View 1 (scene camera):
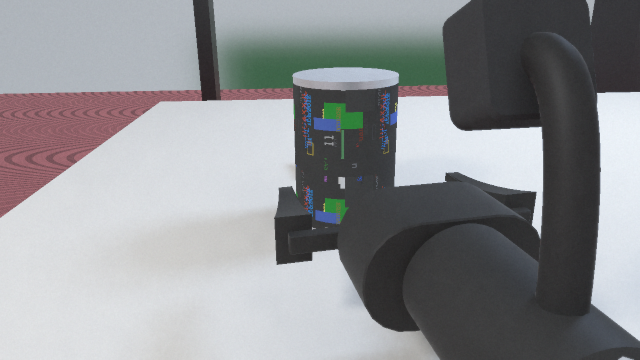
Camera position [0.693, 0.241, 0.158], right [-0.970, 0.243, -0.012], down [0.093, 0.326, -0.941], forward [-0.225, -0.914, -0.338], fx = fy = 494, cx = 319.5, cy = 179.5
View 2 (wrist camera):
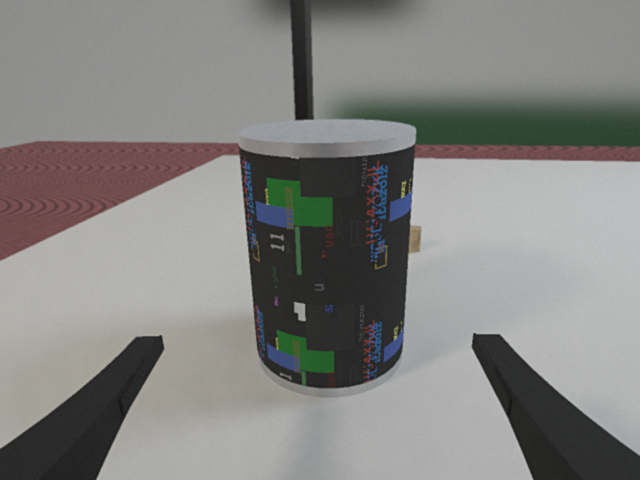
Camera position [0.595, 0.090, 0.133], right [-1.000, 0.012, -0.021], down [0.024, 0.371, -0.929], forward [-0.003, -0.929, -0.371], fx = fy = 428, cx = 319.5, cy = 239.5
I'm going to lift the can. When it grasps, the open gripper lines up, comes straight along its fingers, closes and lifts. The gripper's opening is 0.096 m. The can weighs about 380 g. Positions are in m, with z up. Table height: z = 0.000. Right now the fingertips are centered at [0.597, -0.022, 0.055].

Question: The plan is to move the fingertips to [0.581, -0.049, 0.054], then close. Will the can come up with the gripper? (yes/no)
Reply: no

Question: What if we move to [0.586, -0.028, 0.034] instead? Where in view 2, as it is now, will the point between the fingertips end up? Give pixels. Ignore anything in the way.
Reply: [349, 381]

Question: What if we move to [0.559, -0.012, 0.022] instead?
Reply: [438, 444]

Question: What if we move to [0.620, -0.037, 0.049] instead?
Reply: [249, 332]

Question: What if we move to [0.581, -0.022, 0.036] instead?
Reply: [366, 388]
